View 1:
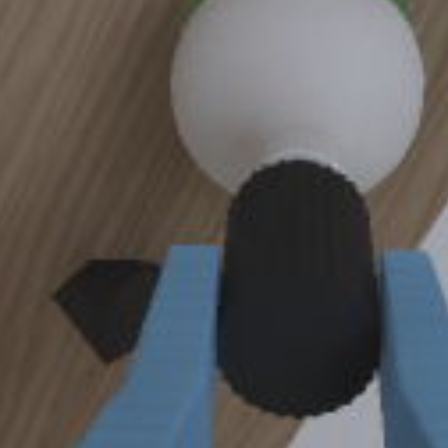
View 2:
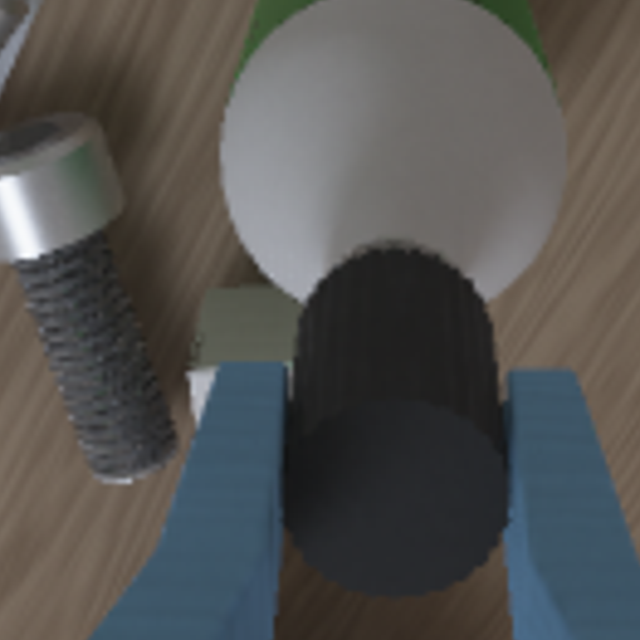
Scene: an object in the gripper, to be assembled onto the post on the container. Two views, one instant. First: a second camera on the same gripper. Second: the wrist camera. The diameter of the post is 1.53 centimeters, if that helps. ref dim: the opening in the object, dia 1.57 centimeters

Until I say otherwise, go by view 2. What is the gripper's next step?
It's lined up and straight, so push it straight on.

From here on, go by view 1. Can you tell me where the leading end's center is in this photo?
x=298, y=224

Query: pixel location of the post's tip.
x=298, y=200

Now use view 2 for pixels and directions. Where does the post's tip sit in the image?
x=394, y=305

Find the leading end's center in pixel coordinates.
x=395, y=338

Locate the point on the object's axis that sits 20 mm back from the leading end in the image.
x=395, y=433

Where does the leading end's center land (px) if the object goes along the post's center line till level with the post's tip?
x=394, y=305

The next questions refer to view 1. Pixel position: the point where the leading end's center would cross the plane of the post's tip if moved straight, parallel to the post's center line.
x=298, y=200
